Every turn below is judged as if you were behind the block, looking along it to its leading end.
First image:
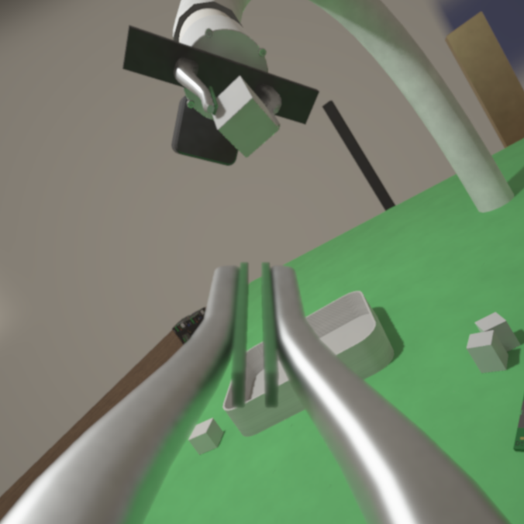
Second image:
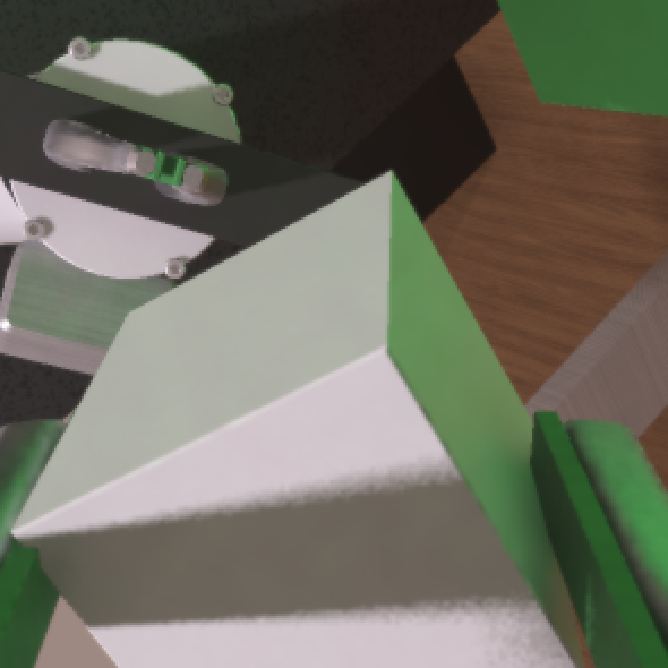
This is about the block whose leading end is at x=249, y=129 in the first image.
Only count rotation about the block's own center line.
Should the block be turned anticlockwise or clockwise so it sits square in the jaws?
clockwise

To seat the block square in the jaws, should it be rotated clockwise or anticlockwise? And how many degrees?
clockwise, 30°

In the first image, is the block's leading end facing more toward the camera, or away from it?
toward
